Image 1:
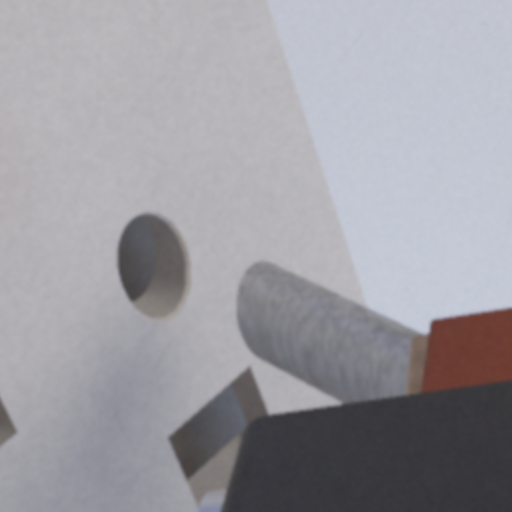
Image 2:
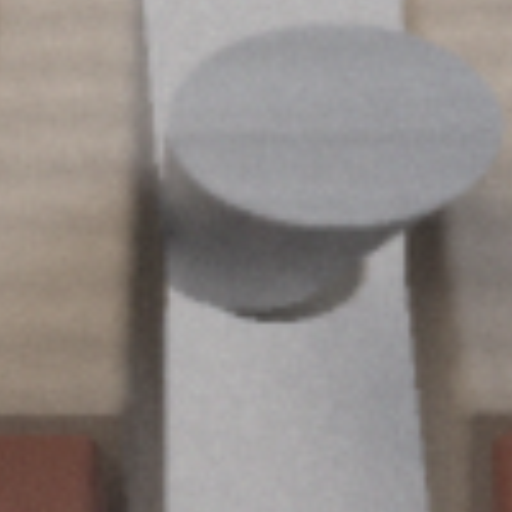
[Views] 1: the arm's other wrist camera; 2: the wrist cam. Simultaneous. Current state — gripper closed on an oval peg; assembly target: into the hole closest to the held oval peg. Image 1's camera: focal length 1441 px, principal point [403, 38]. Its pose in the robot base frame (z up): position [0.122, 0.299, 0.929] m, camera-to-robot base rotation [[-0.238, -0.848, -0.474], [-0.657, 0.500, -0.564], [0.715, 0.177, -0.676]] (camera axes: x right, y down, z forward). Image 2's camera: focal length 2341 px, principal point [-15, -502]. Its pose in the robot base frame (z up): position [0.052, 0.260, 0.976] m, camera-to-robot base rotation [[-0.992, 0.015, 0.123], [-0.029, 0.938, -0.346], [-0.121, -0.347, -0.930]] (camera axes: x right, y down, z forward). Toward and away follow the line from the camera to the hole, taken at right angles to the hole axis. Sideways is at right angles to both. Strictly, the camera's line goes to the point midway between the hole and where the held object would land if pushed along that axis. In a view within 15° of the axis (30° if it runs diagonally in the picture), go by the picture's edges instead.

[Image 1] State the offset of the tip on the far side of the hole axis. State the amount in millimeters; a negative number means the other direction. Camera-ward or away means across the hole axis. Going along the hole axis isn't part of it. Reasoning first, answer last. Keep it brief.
Tip at [266, 311], hole at [154, 267]
Gap along the axis ≈ 15.1 mm
Pushed straight in, it lands at [148, 256]
Its miss has a component of 10.8 px toward the camera
Scale that way ≈ 9.08 px/mm
Offset = 10.8 / 9.08 = 1.2 mm
=> -1.2
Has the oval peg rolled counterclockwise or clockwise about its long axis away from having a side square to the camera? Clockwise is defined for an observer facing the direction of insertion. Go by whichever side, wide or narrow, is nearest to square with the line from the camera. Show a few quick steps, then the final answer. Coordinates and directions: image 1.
Across its tip, its midline runs from [241, 335] to [291, 288]
Square to the camera, that would run from [250, 345] to [283, 278]
So it's rolled about 31° clockwise
=> Clockwise
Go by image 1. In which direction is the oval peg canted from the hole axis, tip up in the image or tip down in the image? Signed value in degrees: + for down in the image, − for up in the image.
-1
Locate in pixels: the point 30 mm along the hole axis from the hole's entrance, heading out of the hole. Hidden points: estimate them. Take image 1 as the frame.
[412, 390]
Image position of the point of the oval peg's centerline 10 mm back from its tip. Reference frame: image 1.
[361, 359]
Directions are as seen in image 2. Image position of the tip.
[244, 252]
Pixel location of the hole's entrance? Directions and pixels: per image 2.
[273, 263]
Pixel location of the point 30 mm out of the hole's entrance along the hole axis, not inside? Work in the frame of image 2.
[269, 234]
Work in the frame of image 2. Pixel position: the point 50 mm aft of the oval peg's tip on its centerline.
[317, 147]
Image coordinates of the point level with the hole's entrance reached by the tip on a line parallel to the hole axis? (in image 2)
[249, 264]
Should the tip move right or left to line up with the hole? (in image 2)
Right
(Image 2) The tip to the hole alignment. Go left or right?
Right
